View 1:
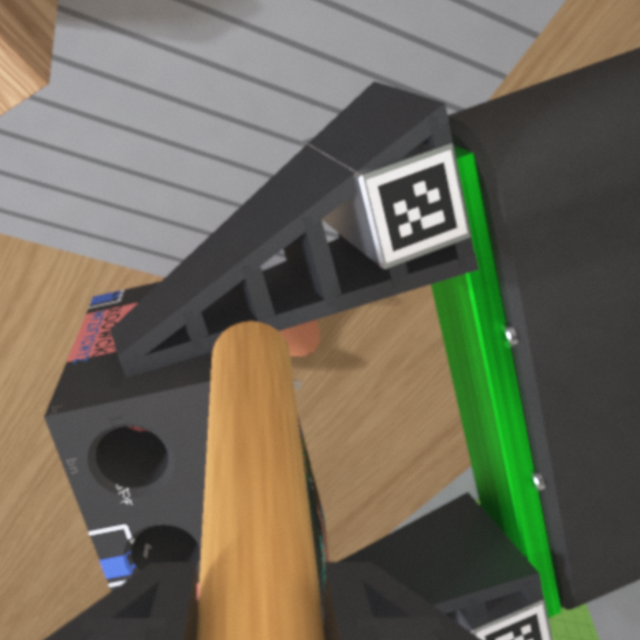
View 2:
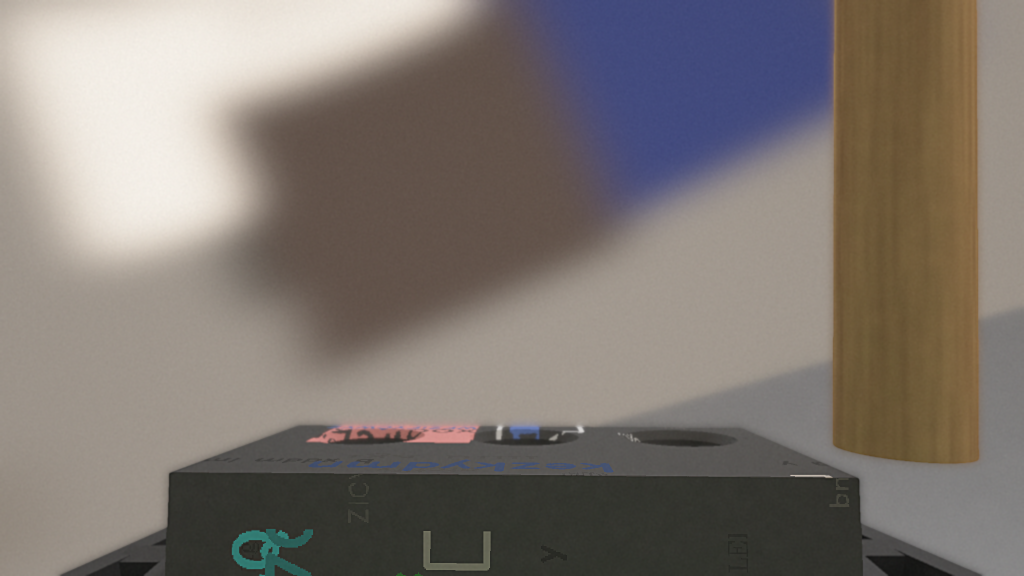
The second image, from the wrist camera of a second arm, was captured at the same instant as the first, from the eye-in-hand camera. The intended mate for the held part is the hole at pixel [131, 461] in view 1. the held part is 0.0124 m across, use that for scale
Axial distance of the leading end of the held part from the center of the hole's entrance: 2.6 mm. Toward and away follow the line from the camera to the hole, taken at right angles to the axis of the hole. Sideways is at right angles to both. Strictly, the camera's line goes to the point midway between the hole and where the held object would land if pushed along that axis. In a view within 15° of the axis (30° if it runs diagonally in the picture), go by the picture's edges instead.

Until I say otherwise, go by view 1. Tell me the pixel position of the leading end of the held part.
[251, 357]

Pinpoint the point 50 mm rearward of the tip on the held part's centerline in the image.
[258, 561]

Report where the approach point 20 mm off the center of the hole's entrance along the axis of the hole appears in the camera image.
[114, 536]

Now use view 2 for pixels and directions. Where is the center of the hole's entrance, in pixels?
[679, 437]

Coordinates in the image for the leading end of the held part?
[902, 450]

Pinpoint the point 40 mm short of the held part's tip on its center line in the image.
[902, 46]

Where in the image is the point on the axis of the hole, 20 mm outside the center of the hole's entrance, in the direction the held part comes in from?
[677, 290]

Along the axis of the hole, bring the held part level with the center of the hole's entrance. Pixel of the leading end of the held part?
[903, 477]

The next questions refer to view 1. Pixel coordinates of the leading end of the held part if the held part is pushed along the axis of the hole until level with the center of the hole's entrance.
[251, 349]

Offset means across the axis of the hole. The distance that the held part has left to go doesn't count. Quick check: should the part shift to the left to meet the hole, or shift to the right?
It should shift to the left.

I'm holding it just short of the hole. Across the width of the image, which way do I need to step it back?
To the left.

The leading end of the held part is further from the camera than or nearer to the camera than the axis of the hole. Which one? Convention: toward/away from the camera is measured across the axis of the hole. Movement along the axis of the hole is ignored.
Nearer

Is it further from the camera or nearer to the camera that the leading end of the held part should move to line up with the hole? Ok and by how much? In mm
Further, 24.3 mm

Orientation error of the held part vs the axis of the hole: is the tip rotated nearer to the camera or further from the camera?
Further
